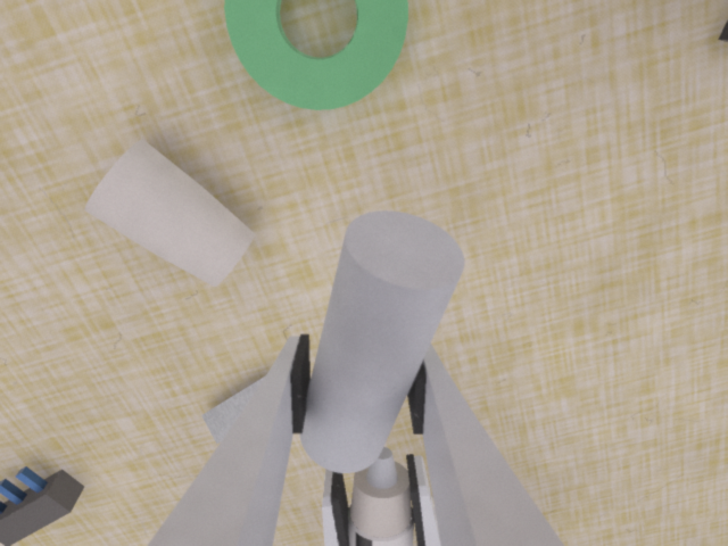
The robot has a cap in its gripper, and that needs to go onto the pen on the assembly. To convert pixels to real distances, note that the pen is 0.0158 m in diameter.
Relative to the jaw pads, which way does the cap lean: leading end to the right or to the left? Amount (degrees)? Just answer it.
Left, 12°

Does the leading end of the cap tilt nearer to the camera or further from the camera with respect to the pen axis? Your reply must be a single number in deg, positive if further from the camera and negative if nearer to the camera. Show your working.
If it were straight, the cap would be seen about 54° from end-on
It's seen about 33° from end-on
Its rear end leans 54 - 33 = 21° nearer to the camera, so its leading end points further from the camera
=> +21

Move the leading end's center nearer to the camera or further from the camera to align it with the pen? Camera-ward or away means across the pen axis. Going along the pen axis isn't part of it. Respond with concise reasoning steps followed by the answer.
Leading end at [342, 432], pen at [382, 452]
Gap along the axis ≈ 8.3 mm
Pushed straight on, it lands at [342, 462]
Its miss has a component of 9.5 px nearer to the camera
Scale that way ≈ 2.74 px/mm
Offset = 9.5 / 2.74 = 3.5 mm
=> Further

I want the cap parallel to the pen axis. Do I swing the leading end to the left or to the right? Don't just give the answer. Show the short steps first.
Leading end at [342, 432]
50 mm back along its center line: [395, 275]
If it were straight, that would be at [341, 224]
The difference has a component of 54.5 px to the right
At about 5.33 px/mm, that's 54.5 / 5.33 = 10.2 mm
Its rear end leans asin(10.2 / 50) = 12° that way, so its leading end points to the left
=> Right
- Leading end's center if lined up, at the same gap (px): [383, 424]
